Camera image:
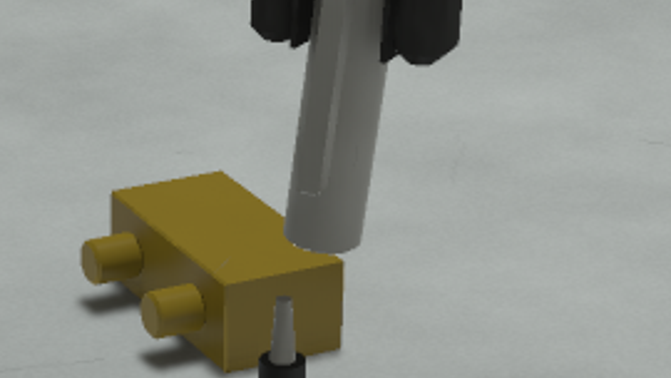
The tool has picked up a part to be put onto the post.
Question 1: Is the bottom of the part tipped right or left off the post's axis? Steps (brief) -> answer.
Bottom at [321, 237]
20 mm back along its center line: [344, 79]
If it were straight, that would be at [327, 75]
The difference has a component of 17.5 px right
At about 8.86 px/mm, that's 17.5 / 8.86 = 2.0 mm
Its upper end leans asin(2.0 / 20) = 6° that way, so its bottom points left
Final answer: Left

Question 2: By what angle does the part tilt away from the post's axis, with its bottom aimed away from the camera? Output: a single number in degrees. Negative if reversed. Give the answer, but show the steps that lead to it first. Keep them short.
Bottom at [321, 237]
20 mm back along its center line: [344, 79]
If it were straight, that would be at [327, 75]
The difference has a component of 2.7 px towards the camera
At about 3.07 px/mm, that's 2.7 / 3.07 = 0.9 mm
Its upper end leans asin(0.9 / 20) = 3° that way, so its bottom points away from the camera
Final answer: +3

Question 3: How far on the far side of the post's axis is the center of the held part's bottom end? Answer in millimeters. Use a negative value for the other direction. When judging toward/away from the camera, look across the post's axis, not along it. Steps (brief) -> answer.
Bottom at [321, 237], post at [284, 298]
Gap along the axis ≈ 3.4 mm
Pushed straight on, it lands at [321, 263]
Its miss has a component of 35.9 px away from the camera
Scale that way ≈ 3.57 px/mm
Offset = 35.9 / 3.57 = 10.1 mm
Final answer: +10.1
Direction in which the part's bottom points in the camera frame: [-0.09, 0.87, 0.48]
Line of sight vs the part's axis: 64 degrees
